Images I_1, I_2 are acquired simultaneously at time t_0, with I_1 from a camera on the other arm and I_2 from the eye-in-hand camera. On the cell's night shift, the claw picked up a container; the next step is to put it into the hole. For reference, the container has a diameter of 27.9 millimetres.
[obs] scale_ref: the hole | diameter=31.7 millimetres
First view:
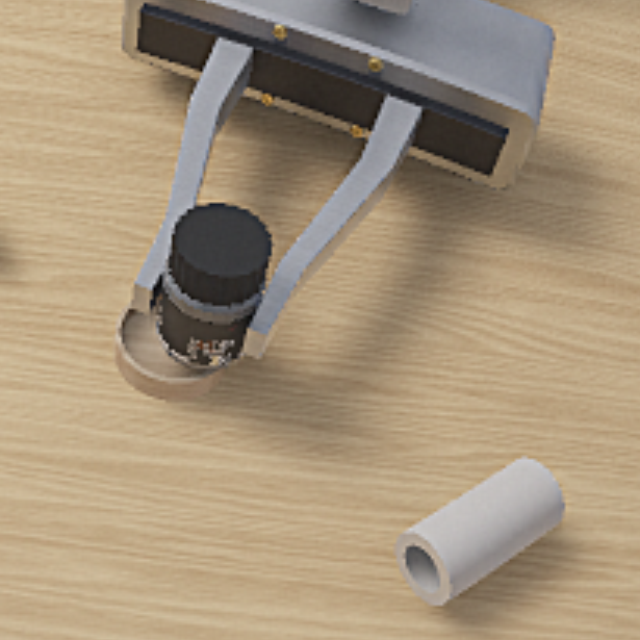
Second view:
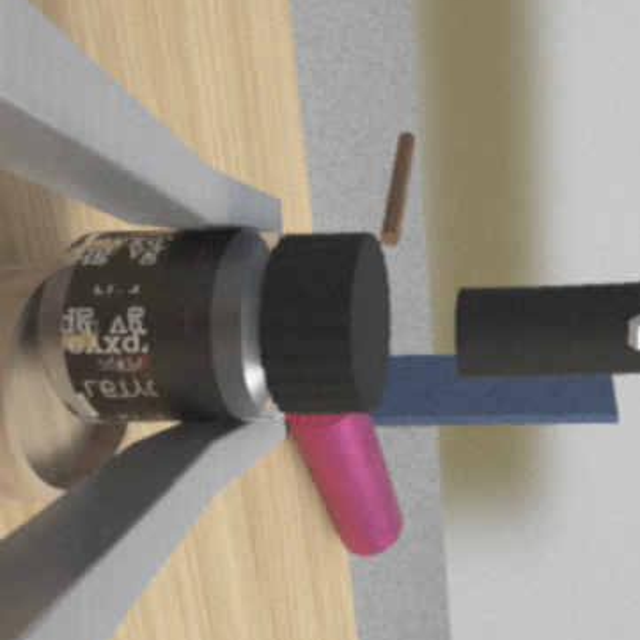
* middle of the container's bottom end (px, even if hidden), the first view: [203, 335]
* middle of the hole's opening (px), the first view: [174, 334]
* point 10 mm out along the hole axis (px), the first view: [178, 312]
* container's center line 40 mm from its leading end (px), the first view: [222, 242]
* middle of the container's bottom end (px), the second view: [89, 326]
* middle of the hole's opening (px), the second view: [82, 380]
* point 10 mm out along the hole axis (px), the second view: [149, 379]
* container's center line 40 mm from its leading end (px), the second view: [363, 322]
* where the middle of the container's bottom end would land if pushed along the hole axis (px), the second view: [74, 326]
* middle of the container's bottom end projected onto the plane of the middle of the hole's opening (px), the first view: [202, 339]
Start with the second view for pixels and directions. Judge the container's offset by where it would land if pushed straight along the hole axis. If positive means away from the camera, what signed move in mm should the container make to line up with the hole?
+2.6 mm
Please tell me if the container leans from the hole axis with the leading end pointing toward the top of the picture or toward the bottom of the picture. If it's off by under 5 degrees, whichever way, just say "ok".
ok
